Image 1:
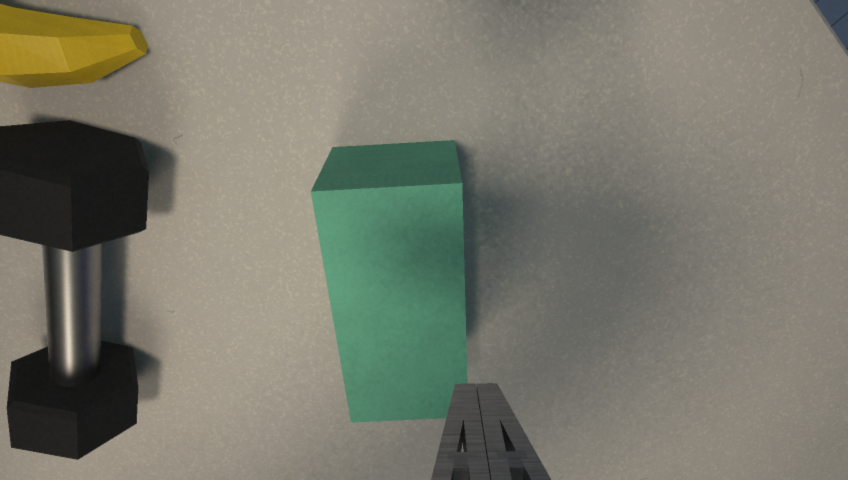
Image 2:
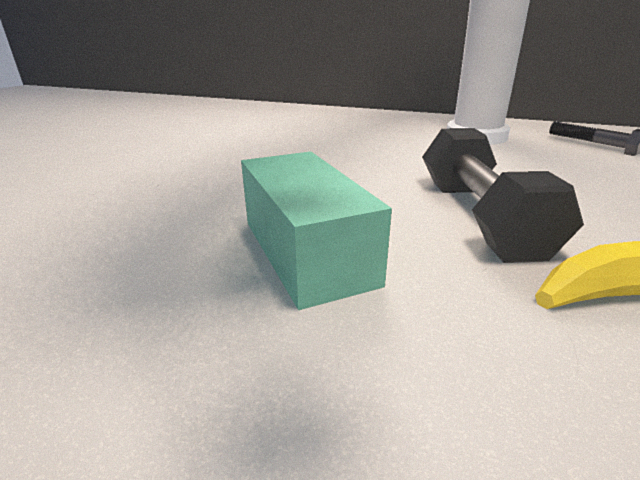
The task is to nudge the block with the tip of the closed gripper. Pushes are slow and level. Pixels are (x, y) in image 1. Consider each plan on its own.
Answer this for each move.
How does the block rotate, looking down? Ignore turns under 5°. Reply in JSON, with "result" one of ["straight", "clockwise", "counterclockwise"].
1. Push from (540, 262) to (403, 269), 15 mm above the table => {"result": "straight"}
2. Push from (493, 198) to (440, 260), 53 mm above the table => {"result": "counterclockwise"}
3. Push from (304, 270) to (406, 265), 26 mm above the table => {"result": "clockwise"}
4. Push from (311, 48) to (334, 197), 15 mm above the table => {"result": "counterclockwise"}
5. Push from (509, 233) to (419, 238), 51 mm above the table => {"result": "counterclockwise"}
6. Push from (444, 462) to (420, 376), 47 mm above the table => {"result": "straight"}
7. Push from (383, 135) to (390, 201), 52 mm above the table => {"result": "straight"}
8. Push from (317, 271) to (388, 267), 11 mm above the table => {"result": "straight"}
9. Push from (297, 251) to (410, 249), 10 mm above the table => {"result": "clockwise"}
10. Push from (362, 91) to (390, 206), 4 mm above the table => {"result": "straight"}
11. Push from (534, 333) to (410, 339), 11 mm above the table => {"result": "clockwise"}
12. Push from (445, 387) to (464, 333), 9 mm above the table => {"result": "counterclockwise"}
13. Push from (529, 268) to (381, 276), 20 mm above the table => {"result": "straight"}
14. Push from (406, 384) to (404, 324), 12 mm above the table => {"result": "straight"}
